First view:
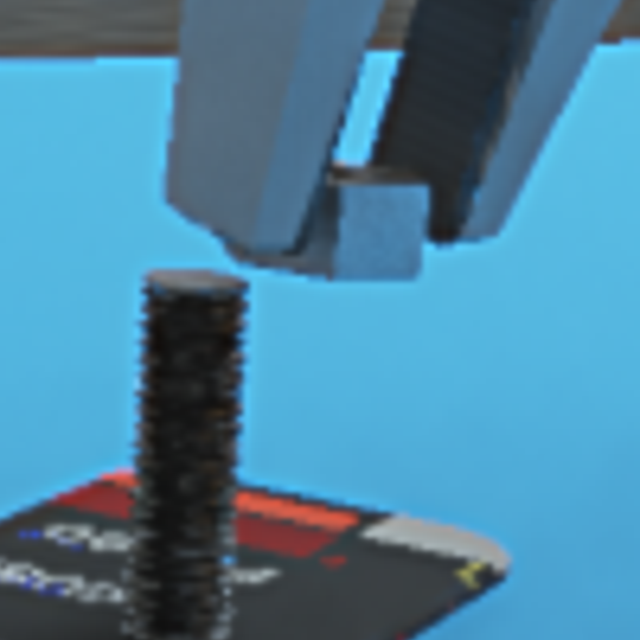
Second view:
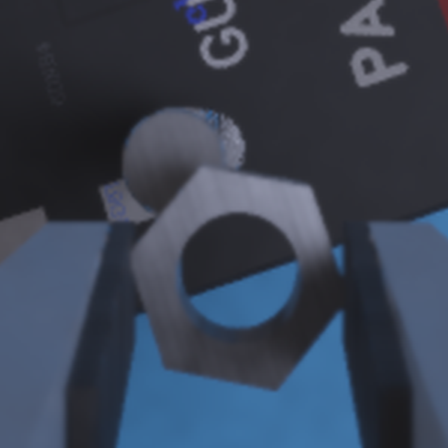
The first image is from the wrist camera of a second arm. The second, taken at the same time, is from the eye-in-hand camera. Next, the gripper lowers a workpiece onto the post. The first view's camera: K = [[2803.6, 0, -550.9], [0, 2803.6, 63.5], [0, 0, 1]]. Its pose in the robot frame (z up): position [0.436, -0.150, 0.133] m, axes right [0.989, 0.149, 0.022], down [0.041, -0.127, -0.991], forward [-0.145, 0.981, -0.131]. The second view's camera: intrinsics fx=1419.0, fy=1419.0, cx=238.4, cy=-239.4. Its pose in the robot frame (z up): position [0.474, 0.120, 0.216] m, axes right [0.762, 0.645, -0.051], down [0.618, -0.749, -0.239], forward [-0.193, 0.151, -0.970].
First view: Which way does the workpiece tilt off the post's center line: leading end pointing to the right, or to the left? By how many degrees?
2 deg left
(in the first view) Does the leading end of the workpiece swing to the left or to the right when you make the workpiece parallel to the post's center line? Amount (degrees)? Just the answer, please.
2 deg right
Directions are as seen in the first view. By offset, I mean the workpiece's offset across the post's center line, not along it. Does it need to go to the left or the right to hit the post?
left
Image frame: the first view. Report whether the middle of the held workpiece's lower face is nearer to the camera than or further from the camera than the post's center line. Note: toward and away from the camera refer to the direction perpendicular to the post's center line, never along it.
nearer
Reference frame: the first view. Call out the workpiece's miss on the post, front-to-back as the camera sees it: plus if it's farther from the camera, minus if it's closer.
-1.2 mm
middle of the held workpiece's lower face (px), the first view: (317, 263)
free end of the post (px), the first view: (196, 278)
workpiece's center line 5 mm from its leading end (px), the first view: (323, 208)
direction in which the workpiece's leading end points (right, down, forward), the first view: [-0.07, 0.99, 0.11]
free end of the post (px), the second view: (173, 162)
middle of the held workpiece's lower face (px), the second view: (238, 265)
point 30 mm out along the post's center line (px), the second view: (133, 177)
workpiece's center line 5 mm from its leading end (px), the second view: (238, 272)
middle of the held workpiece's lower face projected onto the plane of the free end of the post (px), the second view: (239, 262)
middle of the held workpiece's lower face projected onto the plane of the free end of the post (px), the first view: (315, 289)
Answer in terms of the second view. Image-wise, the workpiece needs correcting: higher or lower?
Higher
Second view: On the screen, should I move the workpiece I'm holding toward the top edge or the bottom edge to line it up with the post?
top
